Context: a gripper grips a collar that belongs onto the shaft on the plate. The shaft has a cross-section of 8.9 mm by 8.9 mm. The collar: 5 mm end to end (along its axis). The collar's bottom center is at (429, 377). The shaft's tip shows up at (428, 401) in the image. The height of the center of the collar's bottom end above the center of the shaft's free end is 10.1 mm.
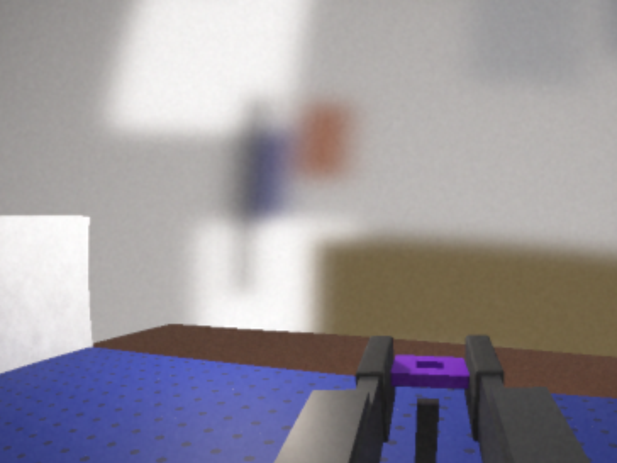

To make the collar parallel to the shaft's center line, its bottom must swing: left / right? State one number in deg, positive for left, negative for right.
0

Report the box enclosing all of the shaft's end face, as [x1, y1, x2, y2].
[416, 397, 439, 405]

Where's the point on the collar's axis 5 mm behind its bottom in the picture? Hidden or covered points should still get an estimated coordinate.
(429, 365)

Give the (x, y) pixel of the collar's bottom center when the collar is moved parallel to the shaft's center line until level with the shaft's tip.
(428, 401)
